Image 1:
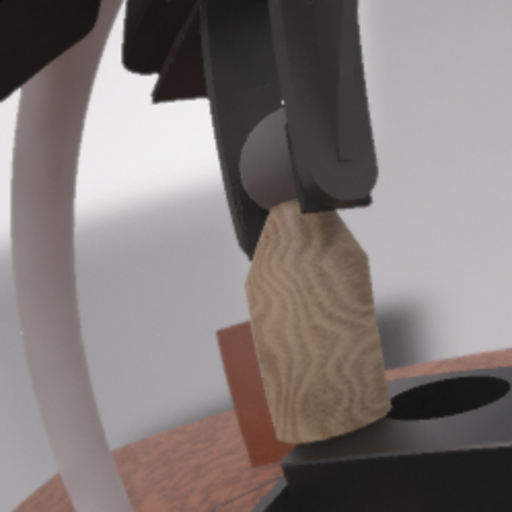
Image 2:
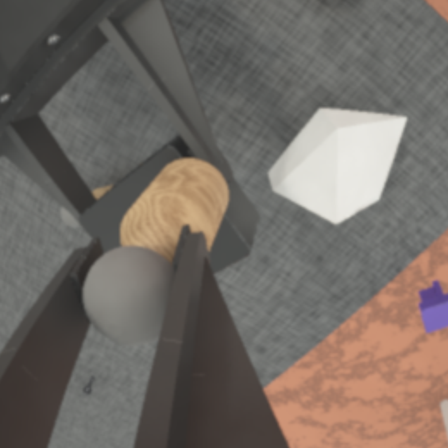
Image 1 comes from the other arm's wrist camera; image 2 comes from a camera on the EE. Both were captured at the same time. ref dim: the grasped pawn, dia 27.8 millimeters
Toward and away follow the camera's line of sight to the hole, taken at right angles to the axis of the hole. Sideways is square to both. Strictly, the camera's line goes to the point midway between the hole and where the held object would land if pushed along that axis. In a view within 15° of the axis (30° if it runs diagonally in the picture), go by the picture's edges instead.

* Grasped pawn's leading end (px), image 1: [334, 420]
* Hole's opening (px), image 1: [445, 395]
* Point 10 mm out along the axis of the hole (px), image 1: [438, 354]
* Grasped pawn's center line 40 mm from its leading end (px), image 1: [303, 247]
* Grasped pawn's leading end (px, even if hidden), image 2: [192, 193]
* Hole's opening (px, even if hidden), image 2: [164, 243]
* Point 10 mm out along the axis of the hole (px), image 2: [156, 256]
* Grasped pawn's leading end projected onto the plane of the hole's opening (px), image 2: [192, 192]
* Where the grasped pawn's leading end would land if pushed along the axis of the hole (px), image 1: [334, 423]

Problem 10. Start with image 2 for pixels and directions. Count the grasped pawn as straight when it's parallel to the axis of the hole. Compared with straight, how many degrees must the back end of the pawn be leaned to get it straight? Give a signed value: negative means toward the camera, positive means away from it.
-1.7°

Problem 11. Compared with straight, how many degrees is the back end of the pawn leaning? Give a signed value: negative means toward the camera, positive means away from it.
+1.7°

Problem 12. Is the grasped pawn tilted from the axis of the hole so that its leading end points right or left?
Left

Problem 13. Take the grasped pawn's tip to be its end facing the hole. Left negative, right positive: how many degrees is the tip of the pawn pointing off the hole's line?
-1.6°

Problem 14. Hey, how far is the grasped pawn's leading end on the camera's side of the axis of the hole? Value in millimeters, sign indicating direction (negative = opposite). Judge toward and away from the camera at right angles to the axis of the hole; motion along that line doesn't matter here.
27

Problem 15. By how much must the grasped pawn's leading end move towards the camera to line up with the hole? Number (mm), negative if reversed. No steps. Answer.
-27
